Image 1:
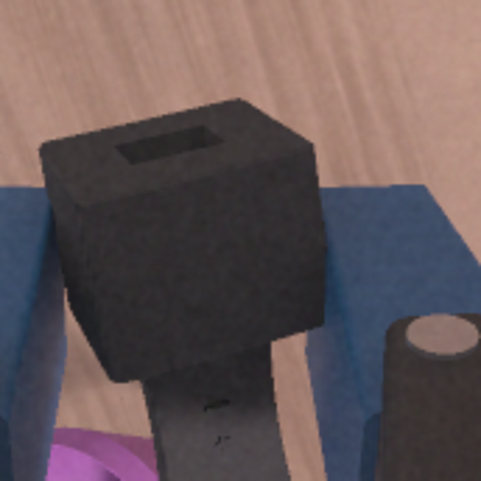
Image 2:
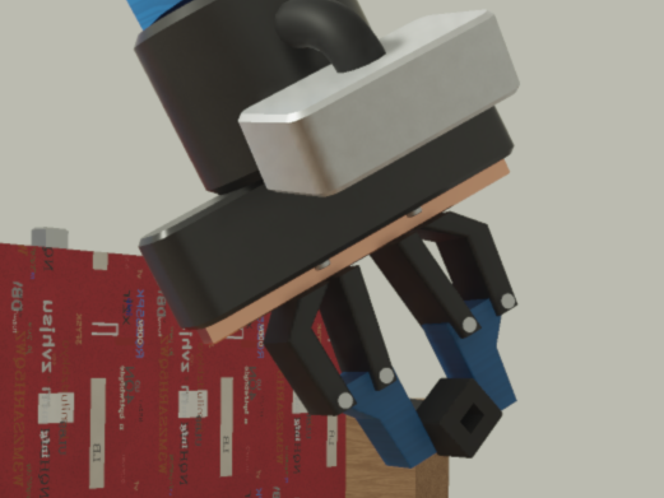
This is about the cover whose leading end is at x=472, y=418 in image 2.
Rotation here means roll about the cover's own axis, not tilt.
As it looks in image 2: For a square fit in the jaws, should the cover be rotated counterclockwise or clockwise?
Clockwise
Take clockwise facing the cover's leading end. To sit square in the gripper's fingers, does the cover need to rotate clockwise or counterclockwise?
Clockwise
